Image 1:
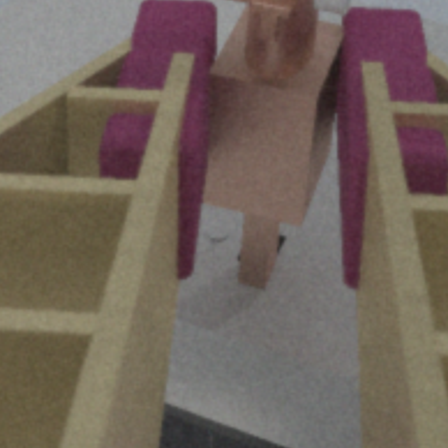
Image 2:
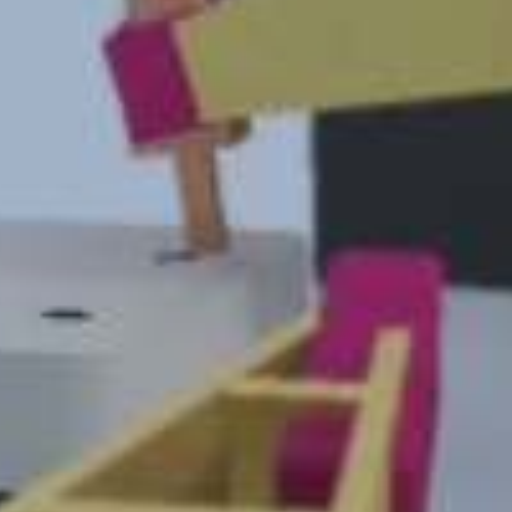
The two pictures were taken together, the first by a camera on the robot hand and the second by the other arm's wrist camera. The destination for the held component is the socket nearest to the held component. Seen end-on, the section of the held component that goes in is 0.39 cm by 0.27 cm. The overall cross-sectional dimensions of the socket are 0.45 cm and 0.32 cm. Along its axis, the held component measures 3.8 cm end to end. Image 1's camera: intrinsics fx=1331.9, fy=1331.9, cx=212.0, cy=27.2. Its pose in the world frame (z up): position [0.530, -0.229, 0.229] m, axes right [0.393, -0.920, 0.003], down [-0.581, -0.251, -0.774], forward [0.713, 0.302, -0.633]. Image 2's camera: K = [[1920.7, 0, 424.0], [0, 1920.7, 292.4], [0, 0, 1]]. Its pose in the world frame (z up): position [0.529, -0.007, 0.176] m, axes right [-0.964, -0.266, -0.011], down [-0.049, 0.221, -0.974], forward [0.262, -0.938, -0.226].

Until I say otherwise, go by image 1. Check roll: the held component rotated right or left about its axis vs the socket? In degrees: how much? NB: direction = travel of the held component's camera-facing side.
6° right

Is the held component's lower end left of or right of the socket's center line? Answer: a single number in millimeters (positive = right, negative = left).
0

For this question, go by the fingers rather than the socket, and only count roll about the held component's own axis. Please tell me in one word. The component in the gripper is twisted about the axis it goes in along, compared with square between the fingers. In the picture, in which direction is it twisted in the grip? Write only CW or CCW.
CW

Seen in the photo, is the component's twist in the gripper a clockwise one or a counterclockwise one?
It's a clockwise twist.

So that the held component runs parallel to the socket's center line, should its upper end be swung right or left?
left

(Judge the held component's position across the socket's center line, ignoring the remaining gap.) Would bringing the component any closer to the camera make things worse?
Yes

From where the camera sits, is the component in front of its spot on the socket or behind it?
in front

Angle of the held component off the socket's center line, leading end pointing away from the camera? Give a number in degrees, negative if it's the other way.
-7

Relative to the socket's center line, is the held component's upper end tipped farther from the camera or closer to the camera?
farther
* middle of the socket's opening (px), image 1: (261, 248)
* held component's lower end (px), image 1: (256, 273)
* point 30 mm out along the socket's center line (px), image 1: (271, 2)
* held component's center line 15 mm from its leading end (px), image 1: (269, 146)
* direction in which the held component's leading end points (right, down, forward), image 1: [-0.06, 0.84, 0.53]
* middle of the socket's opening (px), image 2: (178, 256)
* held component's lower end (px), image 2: (209, 252)
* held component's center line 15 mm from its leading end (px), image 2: (187, 118)
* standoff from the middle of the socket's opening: 0 mm
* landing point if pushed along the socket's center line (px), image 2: (209, 256)
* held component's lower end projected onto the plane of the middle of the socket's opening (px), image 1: (256, 276)

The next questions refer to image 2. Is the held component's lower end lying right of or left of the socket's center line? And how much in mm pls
3 mm right

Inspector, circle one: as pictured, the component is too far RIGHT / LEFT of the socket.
Right

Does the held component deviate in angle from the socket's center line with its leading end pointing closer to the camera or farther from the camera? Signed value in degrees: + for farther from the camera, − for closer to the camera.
-3

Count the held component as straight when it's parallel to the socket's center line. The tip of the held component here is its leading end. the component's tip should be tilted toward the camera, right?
no
